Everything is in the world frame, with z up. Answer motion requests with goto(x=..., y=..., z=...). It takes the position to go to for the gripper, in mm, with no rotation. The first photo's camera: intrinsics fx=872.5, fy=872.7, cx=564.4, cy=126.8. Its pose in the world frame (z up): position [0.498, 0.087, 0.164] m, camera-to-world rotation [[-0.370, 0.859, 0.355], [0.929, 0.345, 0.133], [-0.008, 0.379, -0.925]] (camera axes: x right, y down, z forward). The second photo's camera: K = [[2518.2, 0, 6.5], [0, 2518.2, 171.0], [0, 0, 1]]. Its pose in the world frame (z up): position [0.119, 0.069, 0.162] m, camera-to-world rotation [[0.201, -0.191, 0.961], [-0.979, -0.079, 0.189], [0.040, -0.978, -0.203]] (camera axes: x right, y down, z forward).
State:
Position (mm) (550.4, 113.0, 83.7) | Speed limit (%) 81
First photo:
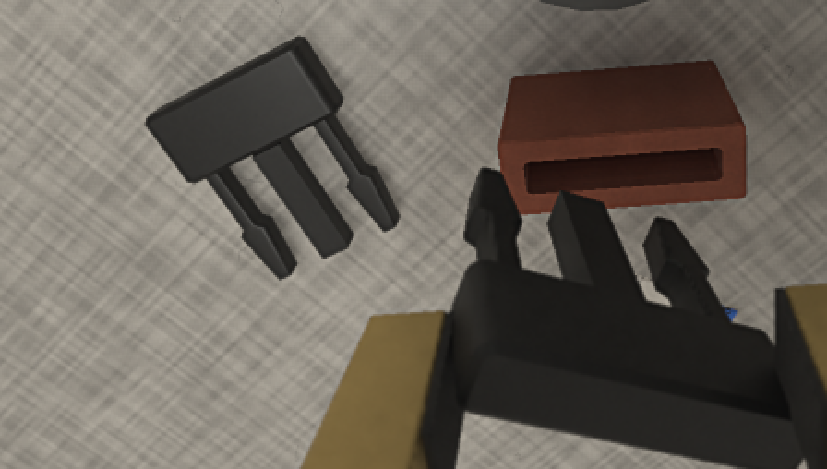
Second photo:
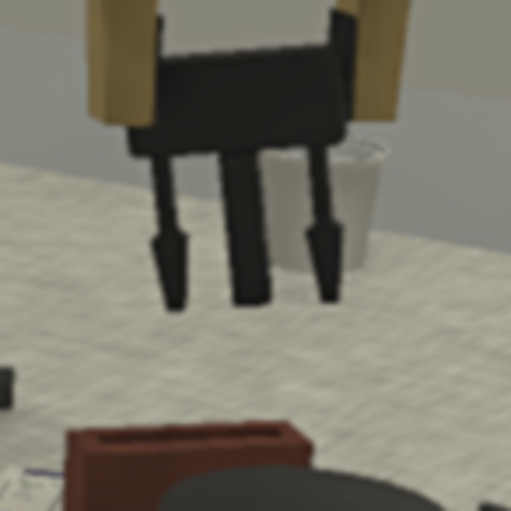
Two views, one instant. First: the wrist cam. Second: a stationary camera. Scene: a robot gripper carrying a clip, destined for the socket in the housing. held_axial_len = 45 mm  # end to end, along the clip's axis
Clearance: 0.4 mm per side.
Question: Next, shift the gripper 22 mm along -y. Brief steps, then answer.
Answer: Now at (550.4, 113.0, 83.7)
Move by (0.0, -22.0, 0.0)
x: 550.4 + 0.0 = 550.4
y: 113.0 - 22.0 = 91.0
z: 83.7 + 0.0 = 83.7
=> goto(x=550.4, y=91.0, z=83.7)
